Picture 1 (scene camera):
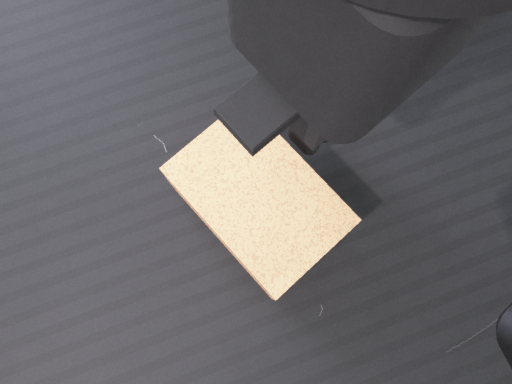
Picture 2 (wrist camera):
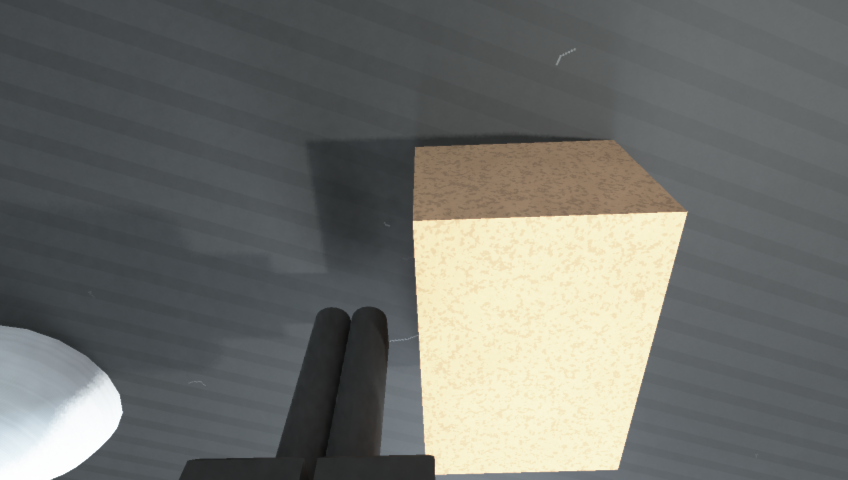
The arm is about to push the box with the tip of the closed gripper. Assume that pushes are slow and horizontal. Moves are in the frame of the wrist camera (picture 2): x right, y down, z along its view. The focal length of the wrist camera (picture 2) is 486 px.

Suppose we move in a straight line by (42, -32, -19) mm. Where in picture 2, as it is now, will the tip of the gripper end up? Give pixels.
(532, 203)

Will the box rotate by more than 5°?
Yes

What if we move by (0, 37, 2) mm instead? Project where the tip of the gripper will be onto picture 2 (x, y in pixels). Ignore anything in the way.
(353, 474)

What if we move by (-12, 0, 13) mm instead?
(319, 323)
